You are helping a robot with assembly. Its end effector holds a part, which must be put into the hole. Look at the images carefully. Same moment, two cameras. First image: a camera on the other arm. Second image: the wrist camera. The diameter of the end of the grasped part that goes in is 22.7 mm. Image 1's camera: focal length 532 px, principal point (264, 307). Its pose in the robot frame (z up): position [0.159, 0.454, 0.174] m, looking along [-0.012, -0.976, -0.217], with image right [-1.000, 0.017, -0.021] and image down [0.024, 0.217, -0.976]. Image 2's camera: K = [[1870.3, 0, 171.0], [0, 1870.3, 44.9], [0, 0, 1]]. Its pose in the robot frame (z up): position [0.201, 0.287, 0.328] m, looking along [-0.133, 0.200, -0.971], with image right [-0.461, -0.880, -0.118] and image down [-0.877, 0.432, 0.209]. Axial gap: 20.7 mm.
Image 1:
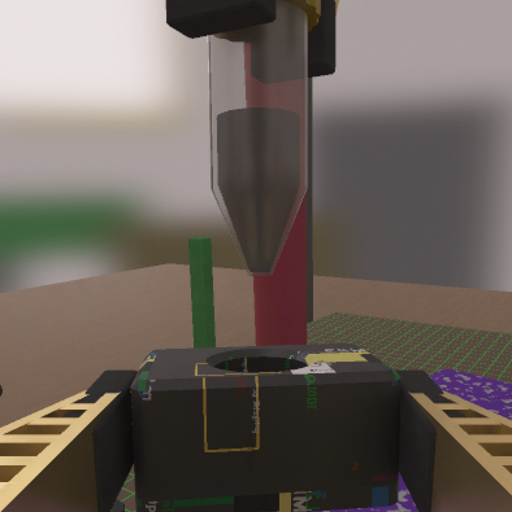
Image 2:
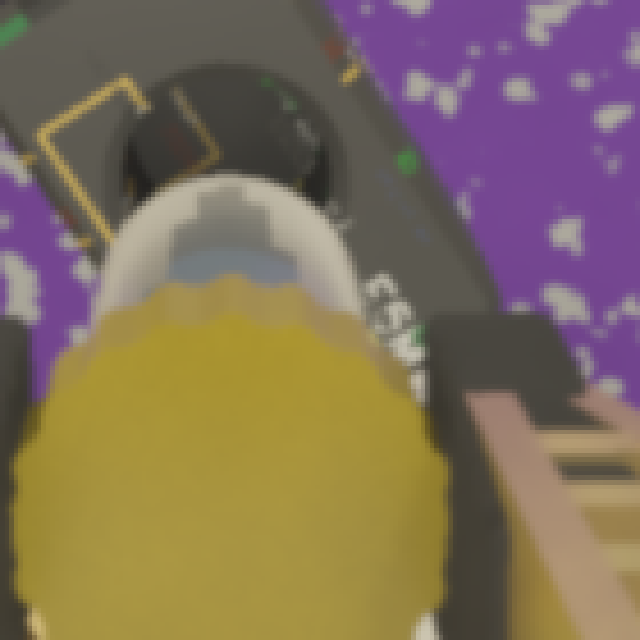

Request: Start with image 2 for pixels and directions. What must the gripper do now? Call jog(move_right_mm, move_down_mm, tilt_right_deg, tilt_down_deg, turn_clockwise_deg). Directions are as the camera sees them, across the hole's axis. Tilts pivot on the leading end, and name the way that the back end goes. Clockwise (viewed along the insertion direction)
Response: jog(0.0, 0.0, 0, 0, 0)
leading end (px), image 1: (260, 275)
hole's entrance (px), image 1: (260, 359)
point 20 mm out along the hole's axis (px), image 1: (260, 277)
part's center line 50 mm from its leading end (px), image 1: (257, 57)
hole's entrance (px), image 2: (225, 184)
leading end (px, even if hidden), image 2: (226, 237)
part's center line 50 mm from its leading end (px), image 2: (228, 432)
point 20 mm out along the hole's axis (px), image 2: (226, 235)
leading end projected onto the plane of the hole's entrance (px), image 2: (225, 184)
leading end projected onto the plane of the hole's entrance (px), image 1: (260, 359)
